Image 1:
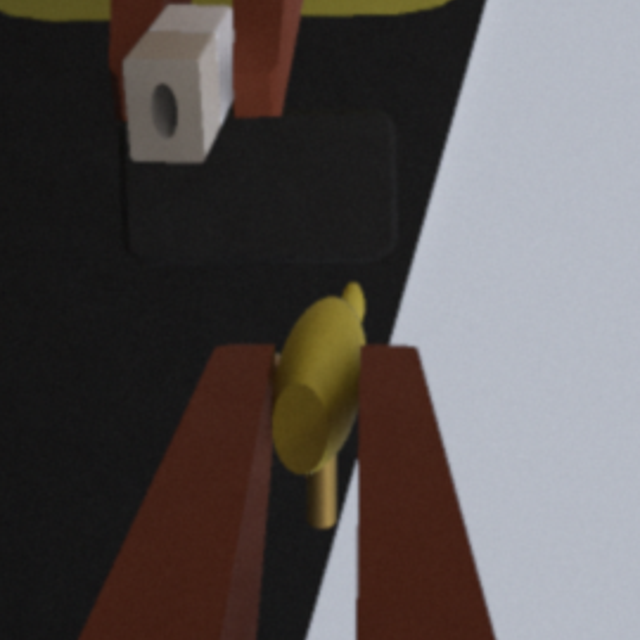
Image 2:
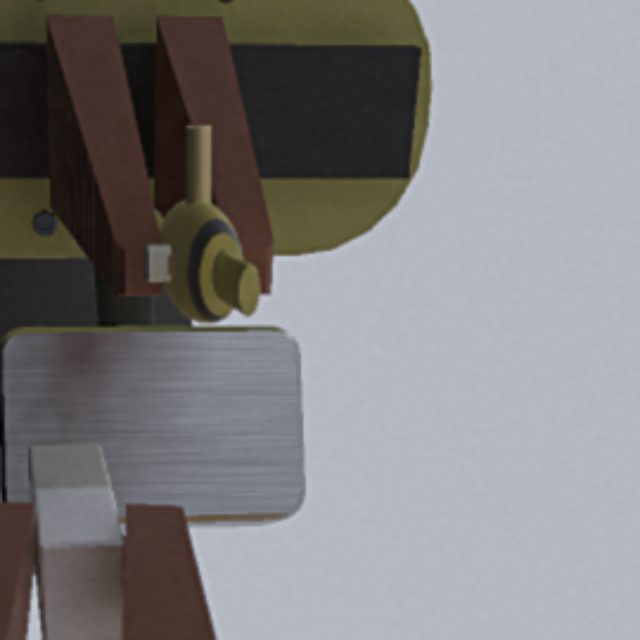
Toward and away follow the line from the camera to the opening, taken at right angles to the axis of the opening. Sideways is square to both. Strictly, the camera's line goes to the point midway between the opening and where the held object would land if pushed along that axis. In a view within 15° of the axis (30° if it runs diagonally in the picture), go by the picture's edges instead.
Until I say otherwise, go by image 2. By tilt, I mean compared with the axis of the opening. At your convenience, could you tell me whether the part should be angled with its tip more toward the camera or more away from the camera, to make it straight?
Away
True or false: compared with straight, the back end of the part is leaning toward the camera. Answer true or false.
false
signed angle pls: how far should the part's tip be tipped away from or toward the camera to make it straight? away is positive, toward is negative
+2.4°
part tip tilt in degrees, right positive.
6.7
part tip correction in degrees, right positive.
-6.7
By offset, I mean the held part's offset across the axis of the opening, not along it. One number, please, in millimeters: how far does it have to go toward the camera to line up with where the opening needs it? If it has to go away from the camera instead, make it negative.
-12.7 mm
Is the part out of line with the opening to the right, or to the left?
right
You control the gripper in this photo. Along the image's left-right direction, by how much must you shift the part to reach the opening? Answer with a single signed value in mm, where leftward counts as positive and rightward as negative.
+25.2 mm
